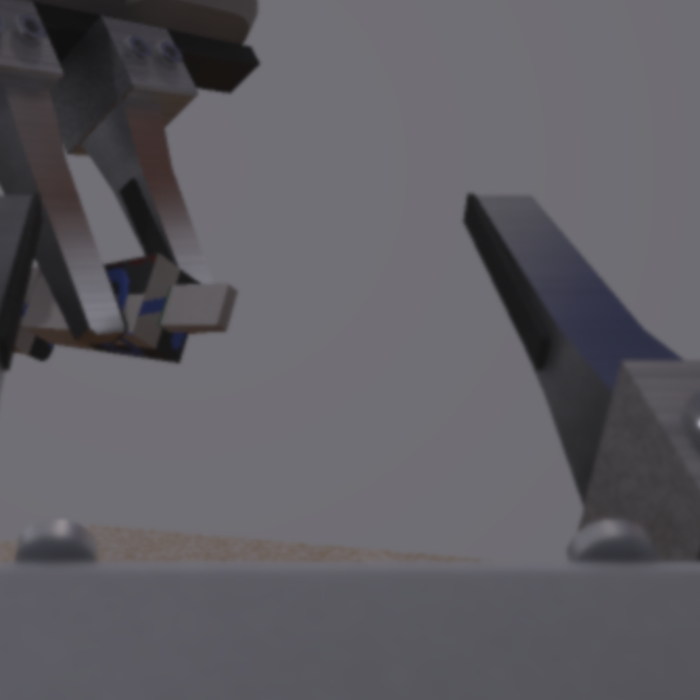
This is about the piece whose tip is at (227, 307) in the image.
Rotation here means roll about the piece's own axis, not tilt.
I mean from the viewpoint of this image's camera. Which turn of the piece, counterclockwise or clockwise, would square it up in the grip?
Counterclockwise
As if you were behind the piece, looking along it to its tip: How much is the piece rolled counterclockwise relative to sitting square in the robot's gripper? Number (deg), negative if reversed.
+28
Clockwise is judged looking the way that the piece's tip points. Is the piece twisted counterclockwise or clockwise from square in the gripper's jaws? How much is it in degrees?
28 degrees counterclockwise
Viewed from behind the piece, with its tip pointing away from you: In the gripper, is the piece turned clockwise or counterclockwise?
Counterclockwise
